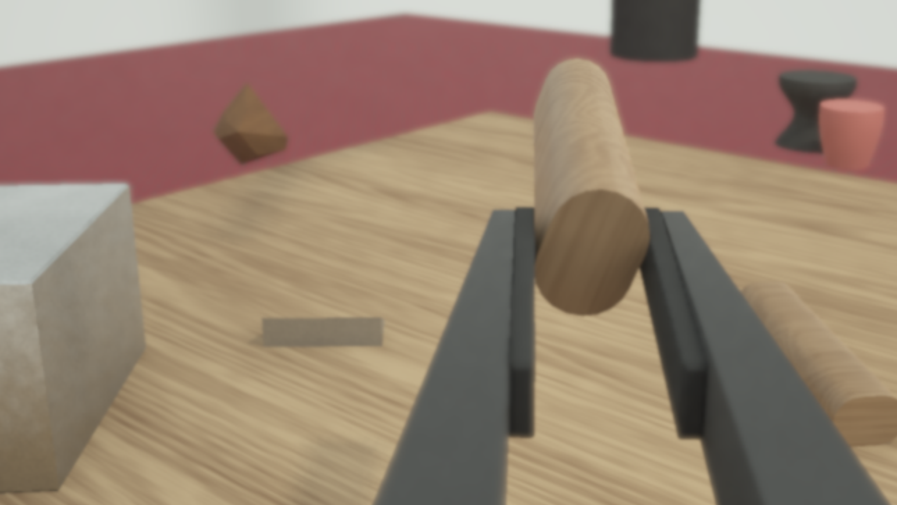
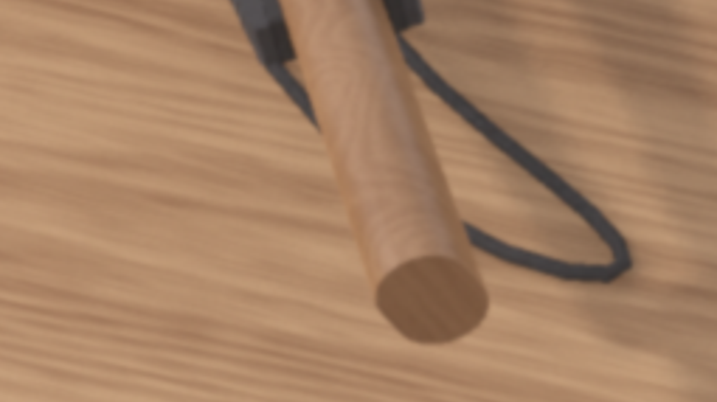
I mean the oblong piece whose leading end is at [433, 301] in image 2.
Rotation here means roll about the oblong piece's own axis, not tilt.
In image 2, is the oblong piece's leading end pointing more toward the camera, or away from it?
Toward
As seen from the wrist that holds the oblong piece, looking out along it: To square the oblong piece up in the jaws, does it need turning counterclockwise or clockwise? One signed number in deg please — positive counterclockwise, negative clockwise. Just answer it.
20
